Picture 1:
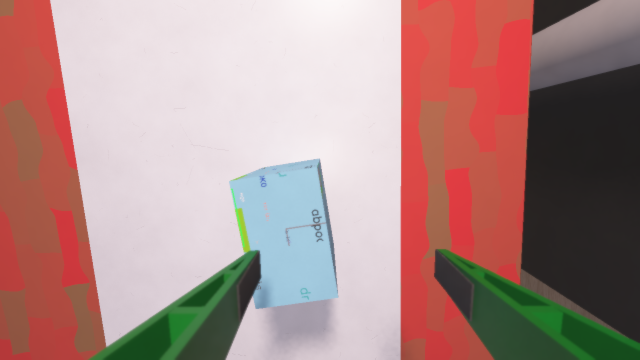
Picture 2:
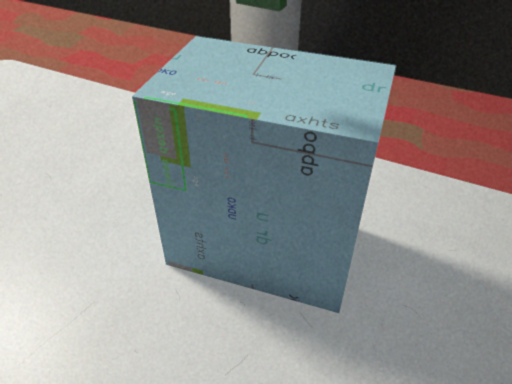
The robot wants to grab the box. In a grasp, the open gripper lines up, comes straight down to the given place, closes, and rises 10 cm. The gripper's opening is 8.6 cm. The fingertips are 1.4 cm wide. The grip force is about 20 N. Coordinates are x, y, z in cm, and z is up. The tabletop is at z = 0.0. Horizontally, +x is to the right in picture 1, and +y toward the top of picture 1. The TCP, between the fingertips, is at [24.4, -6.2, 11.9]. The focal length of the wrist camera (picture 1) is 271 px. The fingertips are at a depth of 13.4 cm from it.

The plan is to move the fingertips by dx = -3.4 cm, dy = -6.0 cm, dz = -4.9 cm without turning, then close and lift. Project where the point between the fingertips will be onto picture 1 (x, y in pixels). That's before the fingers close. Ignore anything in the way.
[292, 312]

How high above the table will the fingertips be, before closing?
7.0 cm

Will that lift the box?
No.

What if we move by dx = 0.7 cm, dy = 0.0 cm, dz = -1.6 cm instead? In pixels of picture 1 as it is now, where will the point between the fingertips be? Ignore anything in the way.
[357, 250]

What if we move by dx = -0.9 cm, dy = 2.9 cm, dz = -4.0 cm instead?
[328, 190]
